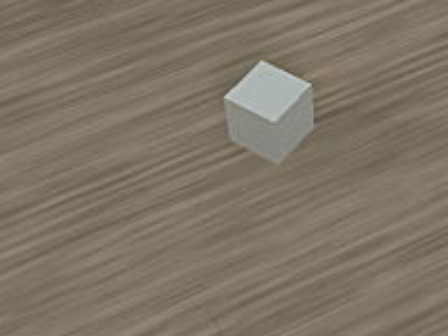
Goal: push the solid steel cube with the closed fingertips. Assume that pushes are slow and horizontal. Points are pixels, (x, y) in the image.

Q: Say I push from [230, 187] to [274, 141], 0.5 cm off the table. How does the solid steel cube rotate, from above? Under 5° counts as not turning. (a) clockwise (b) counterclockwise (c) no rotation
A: b
